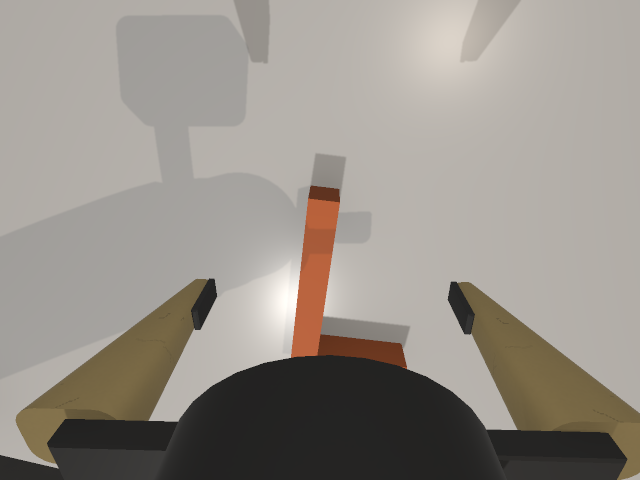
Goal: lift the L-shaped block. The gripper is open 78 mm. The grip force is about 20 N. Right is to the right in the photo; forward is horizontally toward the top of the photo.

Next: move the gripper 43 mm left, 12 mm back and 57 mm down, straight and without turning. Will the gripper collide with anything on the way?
No
